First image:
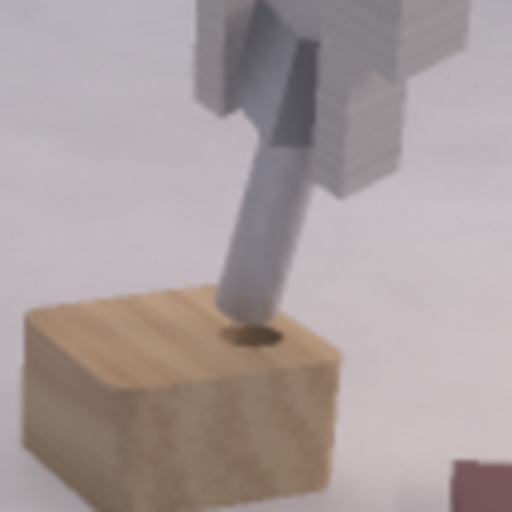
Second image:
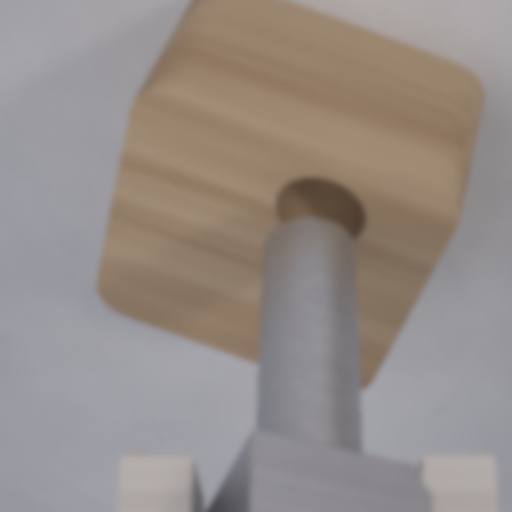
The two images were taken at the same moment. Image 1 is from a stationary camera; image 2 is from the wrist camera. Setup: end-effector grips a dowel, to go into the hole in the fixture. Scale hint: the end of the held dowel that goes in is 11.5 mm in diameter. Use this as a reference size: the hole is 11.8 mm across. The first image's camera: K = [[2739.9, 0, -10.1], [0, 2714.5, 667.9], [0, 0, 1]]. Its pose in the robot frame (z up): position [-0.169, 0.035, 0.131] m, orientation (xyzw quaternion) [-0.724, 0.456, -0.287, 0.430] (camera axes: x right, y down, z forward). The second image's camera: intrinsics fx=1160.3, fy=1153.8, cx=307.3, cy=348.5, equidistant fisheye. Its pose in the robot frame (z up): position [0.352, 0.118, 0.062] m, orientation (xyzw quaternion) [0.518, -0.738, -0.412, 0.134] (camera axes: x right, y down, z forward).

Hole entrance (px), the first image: (251, 335)
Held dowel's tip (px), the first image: (245, 308)
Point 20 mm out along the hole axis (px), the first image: (258, 229)
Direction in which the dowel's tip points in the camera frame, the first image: [-0.19, 0.78, 0.59]
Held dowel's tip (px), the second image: (309, 251)
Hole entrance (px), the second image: (320, 212)
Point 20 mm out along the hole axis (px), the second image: (281, 327)
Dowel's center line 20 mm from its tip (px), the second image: (309, 373)
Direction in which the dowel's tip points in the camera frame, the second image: [0.00, -0.75, 0.66]
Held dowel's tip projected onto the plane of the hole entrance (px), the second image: (318, 222)
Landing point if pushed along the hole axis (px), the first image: (243, 337)

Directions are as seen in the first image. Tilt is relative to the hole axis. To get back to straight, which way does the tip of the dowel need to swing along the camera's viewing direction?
Toward the camera

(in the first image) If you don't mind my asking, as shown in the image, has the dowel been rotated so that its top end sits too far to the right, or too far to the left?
Its top end sits 10° too far to the right.

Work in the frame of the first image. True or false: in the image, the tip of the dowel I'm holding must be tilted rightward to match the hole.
True

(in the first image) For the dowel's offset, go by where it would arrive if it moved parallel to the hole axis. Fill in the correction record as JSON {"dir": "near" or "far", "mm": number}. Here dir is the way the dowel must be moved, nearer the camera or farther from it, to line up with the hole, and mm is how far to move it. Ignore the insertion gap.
{"dir": "far", "mm": 1.1}

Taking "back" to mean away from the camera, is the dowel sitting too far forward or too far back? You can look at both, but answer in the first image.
too far forward
